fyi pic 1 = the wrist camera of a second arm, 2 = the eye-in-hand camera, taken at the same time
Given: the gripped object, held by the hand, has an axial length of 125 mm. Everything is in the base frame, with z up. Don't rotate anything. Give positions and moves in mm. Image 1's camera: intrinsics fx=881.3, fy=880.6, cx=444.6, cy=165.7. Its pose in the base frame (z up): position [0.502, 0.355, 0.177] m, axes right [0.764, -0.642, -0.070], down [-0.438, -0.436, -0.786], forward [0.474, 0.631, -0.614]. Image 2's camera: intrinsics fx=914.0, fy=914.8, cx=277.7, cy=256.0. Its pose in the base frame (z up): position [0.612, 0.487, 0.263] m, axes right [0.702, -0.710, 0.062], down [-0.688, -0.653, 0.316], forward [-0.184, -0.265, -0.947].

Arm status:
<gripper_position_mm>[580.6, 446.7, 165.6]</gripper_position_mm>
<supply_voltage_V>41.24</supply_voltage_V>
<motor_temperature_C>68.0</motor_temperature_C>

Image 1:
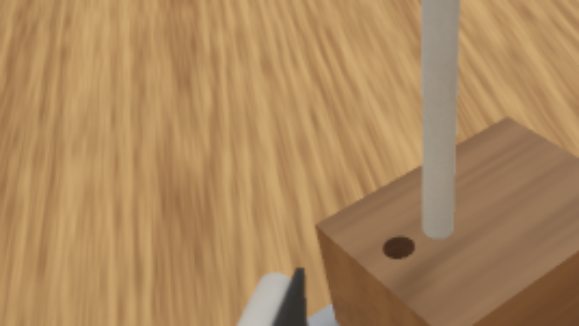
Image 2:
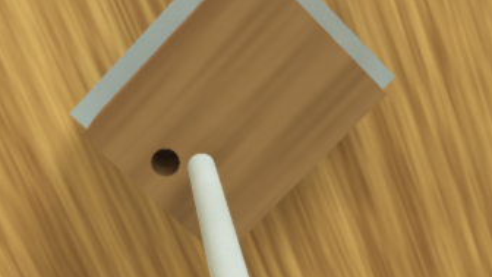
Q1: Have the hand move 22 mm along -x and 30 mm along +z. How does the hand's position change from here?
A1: [-22.0, 0.0, 30.0]
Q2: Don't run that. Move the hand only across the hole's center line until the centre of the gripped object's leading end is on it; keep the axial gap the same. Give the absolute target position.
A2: [574.7, 452.5, 165.6]
